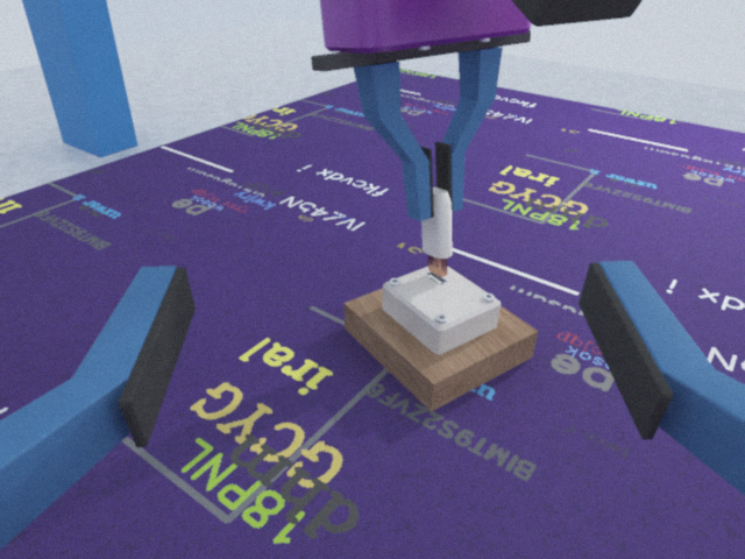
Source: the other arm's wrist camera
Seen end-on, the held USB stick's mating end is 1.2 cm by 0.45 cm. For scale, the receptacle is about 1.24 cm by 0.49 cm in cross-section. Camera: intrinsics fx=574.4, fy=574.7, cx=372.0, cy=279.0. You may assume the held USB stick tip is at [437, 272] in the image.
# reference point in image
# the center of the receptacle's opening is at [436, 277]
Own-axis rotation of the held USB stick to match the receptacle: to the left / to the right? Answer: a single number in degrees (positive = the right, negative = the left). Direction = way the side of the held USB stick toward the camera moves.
2
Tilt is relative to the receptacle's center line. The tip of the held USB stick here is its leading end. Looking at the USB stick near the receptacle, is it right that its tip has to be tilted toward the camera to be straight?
No
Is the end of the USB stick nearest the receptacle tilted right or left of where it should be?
right
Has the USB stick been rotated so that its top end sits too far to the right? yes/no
no
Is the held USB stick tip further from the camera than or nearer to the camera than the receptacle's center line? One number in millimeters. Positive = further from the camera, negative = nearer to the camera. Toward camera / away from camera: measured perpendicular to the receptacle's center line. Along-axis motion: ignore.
-0.5
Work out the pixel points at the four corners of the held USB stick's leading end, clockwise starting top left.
[428, 270], [434, 268], [448, 275], [441, 277]
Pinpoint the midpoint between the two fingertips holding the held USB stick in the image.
[435, 212]
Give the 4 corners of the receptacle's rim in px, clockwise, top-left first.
[425, 273], [432, 271], [447, 281], [440, 284]
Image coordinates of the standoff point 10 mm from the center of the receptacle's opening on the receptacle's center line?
[437, 262]
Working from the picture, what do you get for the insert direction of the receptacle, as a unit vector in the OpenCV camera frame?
[-0.01, 0.83, 0.55]
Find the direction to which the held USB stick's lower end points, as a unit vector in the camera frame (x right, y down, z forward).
[0.08, 0.90, 0.43]
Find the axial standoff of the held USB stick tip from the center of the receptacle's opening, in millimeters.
3.4 mm
